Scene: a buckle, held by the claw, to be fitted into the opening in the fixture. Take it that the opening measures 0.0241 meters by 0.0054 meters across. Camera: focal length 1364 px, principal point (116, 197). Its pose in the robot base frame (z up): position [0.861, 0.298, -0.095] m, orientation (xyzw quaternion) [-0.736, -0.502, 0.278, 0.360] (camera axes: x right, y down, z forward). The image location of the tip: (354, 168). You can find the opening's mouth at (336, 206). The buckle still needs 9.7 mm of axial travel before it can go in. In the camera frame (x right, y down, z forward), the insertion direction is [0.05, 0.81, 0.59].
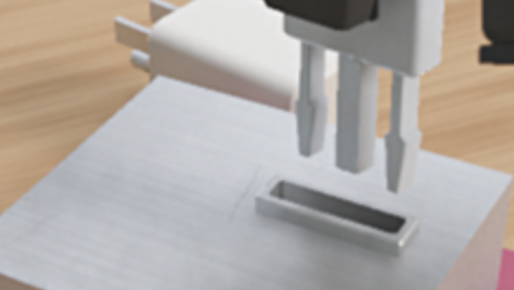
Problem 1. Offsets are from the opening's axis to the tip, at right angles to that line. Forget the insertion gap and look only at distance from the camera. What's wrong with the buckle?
Too close to the camera.
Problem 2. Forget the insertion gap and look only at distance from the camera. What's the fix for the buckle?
Move it away from the camera.
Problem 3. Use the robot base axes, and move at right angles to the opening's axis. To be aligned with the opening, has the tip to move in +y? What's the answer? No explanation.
No
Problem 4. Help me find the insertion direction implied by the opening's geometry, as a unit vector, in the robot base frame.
[0.00, 0.00, -1.00]
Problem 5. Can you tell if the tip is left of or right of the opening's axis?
Right
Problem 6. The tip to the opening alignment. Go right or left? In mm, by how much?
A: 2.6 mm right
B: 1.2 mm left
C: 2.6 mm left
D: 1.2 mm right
C
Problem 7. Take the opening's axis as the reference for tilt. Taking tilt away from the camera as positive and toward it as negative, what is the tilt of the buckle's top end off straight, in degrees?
+6°
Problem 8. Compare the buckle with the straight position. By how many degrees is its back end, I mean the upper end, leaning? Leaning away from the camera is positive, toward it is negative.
+6°
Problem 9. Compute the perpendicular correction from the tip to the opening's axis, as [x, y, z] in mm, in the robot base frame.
[-3.4, -1.0, 0.0]
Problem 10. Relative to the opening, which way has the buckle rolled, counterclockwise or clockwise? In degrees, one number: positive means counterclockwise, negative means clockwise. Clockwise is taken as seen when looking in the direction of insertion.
-15
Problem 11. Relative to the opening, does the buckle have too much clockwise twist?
Yes.
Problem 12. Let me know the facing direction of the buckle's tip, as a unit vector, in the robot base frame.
[0.11, -0.03, -0.99]
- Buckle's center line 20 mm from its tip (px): (358, 57)
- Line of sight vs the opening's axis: 54°
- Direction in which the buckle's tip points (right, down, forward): [0.06, 0.87, 0.49]
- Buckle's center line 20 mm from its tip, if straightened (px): (361, 63)
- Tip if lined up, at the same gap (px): (339, 159)
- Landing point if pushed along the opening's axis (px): (351, 216)
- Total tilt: 6°
